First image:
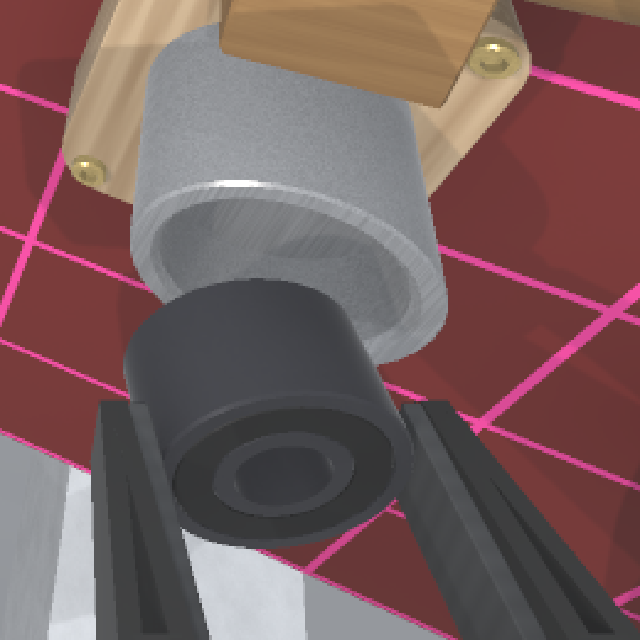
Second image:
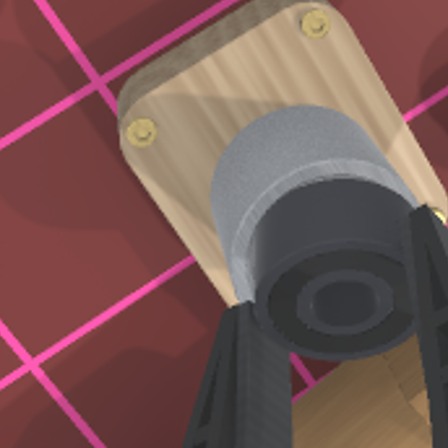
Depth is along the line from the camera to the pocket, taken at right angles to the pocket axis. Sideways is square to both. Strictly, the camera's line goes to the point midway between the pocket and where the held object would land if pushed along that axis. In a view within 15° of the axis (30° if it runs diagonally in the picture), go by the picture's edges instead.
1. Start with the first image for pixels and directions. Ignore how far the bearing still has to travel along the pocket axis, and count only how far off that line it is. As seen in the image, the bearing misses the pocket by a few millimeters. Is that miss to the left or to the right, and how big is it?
To the left, 4.5 mm
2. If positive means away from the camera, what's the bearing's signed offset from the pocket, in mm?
+4.9 mm
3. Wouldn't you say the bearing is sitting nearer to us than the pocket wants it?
No
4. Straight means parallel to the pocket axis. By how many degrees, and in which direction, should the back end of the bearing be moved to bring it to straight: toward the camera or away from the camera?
4°, away from the camera
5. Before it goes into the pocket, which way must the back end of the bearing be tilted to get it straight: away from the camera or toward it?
The back end must be tilted 4° away from the camera.
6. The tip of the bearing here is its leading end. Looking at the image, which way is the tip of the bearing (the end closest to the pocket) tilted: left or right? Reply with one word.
left
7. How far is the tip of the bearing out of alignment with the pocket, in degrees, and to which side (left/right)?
21 degrees, left
